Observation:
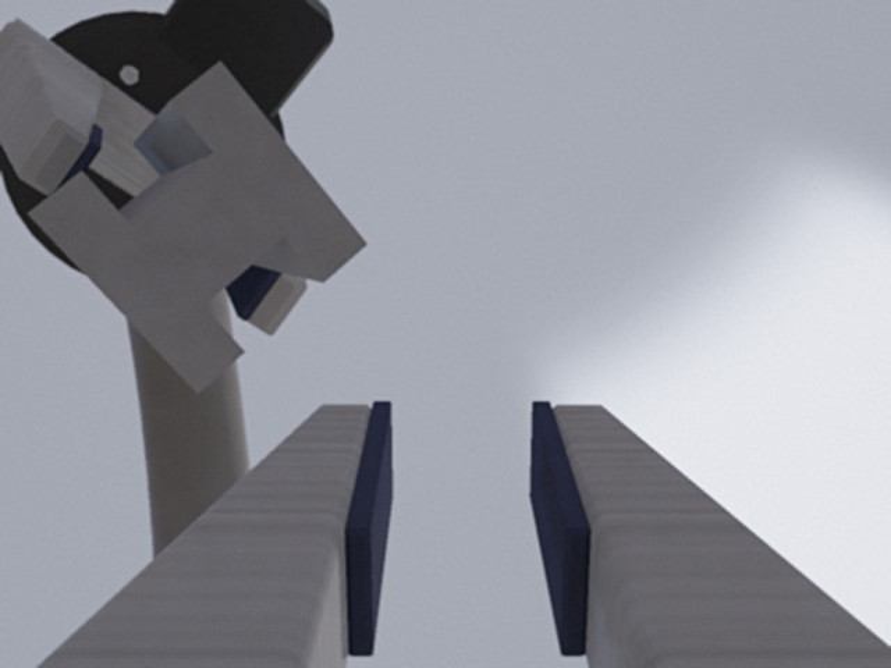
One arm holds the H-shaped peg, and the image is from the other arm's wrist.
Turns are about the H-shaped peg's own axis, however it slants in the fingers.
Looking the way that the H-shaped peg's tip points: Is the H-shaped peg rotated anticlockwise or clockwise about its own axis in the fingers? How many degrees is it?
Anticlockwise, 15.9°
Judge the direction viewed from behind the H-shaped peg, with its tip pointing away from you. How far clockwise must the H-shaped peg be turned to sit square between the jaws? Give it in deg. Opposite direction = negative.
15.9
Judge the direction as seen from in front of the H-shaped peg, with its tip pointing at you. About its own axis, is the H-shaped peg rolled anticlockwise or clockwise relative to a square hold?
Clockwise
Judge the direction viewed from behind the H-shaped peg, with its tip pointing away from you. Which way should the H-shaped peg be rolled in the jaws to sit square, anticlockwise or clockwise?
Clockwise
